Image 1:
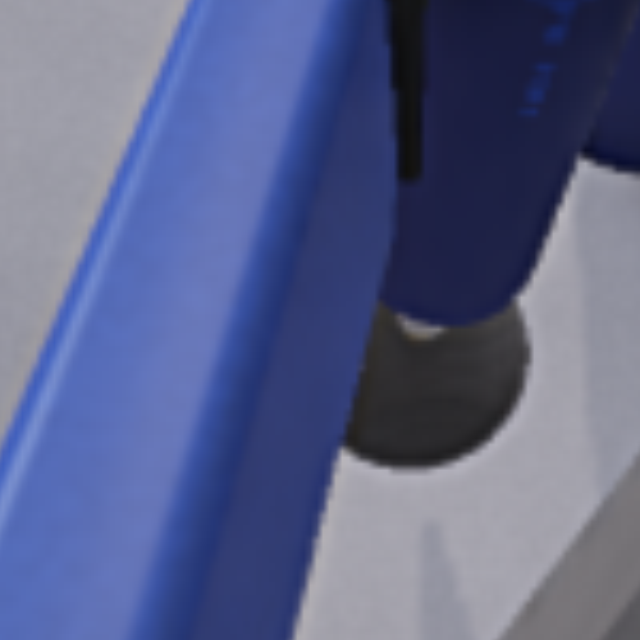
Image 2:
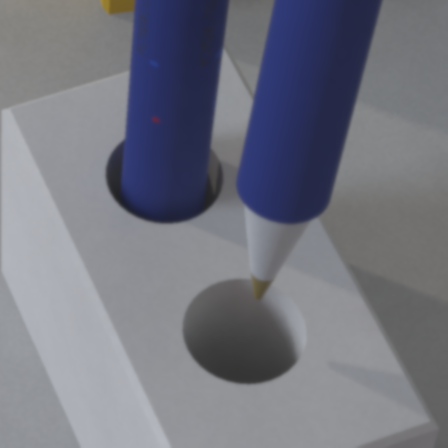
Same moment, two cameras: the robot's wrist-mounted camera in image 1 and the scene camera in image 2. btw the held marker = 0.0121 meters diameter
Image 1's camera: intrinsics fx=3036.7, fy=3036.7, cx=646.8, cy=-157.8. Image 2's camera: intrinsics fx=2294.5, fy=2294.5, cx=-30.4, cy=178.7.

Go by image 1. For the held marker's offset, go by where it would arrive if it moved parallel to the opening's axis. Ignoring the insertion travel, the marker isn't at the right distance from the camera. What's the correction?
Move it farther from the camera.
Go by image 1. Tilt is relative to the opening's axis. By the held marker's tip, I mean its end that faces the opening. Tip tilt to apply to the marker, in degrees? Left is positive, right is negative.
-8°
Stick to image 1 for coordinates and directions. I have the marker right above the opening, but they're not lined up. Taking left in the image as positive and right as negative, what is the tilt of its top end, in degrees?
-8°
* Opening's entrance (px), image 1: (413, 355)
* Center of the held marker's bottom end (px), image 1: (417, 333)
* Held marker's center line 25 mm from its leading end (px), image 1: (451, 218)
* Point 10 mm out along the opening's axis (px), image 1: (406, 315)
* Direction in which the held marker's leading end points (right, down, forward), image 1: [-0.15, 0.43, 0.89]
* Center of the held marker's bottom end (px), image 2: (258, 296)
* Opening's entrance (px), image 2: (244, 330)
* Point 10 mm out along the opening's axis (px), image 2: (250, 291)
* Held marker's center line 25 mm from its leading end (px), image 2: (287, 170)
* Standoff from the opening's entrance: 8.6 mm
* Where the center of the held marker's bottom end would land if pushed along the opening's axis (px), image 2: (252, 329)
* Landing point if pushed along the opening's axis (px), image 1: (422, 366)
